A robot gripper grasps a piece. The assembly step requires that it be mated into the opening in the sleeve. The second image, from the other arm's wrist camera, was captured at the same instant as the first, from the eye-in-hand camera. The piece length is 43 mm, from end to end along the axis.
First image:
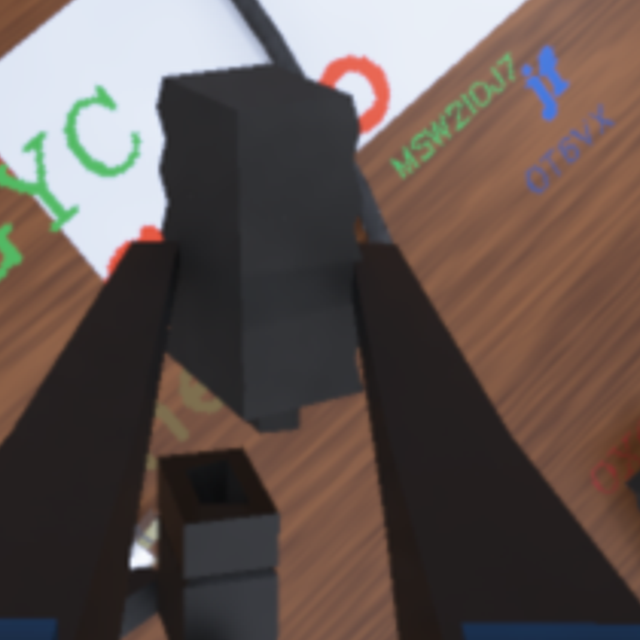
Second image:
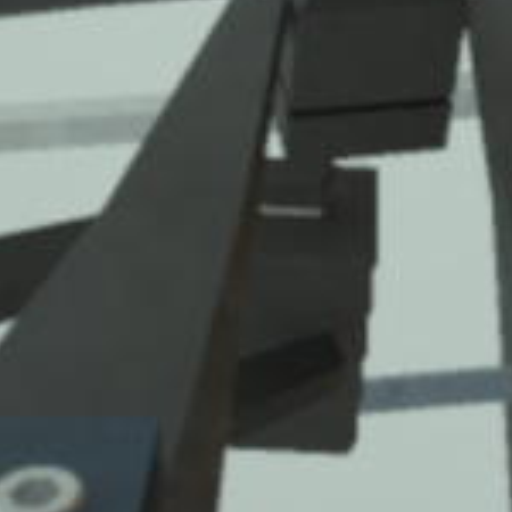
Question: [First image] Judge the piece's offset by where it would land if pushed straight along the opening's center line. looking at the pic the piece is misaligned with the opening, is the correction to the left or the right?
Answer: to the left
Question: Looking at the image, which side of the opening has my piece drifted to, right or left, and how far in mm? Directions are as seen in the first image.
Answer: Right, 6 mm
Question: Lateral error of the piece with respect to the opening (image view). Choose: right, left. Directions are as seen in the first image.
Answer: Right
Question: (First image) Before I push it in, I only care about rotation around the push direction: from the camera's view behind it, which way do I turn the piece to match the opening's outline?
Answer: Clockwise
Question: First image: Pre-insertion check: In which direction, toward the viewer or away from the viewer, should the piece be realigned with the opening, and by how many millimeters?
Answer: Away from the viewer, 5 mm
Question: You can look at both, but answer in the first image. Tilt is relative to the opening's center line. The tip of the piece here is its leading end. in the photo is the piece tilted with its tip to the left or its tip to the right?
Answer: right
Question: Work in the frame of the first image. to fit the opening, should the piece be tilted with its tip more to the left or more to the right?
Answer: left
